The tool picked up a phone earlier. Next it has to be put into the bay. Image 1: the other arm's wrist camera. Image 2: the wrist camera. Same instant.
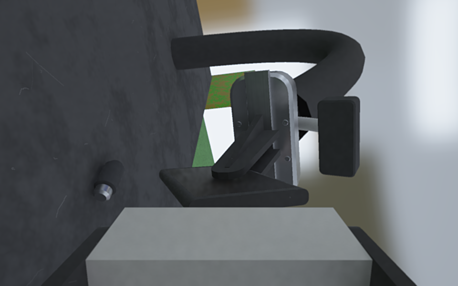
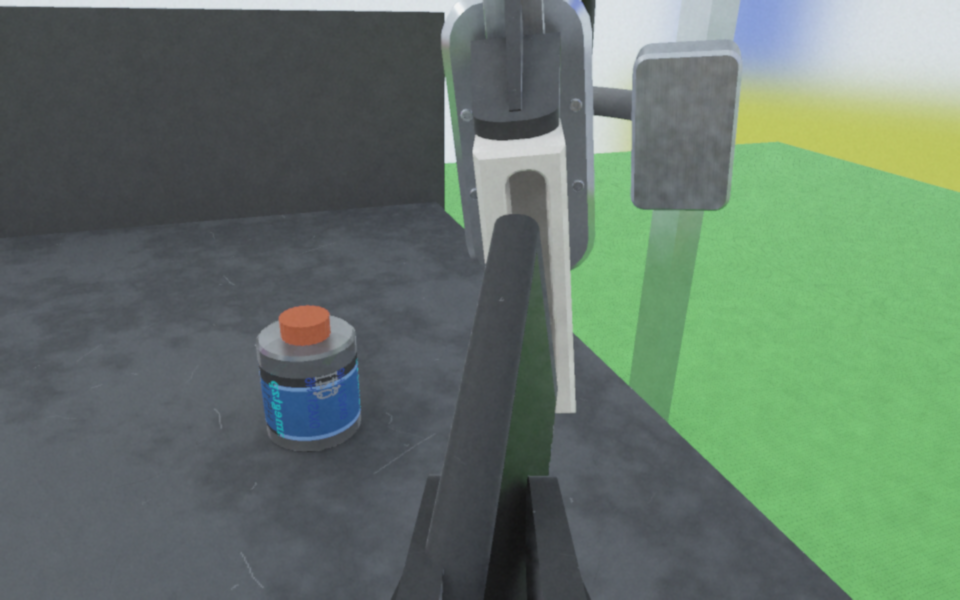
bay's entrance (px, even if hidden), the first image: (235, 228)
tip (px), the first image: (253, 202)
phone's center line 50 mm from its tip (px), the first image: (220, 183)
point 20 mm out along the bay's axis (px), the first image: (235, 207)
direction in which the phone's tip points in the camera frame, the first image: [0.33, 0.06, -0.94]
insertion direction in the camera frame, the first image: [0.00, 0.23, -0.97]
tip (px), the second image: (530, 318)
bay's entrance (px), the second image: (533, 290)
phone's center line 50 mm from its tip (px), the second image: (496, 547)
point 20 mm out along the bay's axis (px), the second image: (535, 333)
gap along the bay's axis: 26.8 mm
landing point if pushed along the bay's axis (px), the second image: (528, 260)
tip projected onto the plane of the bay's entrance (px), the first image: (257, 230)
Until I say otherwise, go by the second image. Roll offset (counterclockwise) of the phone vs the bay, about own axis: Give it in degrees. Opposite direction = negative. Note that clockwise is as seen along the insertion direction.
0.7
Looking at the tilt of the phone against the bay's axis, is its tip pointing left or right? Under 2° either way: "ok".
right
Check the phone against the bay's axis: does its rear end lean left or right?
left
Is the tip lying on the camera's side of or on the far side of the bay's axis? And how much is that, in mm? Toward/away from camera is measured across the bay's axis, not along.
camera's side, 8.8 mm
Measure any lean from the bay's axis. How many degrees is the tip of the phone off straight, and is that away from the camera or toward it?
20.1°, toward the camera
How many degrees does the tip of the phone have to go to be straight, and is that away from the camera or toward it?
20.1°, away from the camera
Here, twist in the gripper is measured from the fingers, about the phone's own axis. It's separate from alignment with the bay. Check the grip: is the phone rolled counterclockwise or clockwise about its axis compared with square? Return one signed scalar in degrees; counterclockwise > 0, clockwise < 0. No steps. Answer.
8.2
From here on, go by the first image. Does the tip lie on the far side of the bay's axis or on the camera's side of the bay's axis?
far side
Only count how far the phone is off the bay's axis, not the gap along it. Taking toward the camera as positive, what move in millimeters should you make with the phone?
1.6 mm
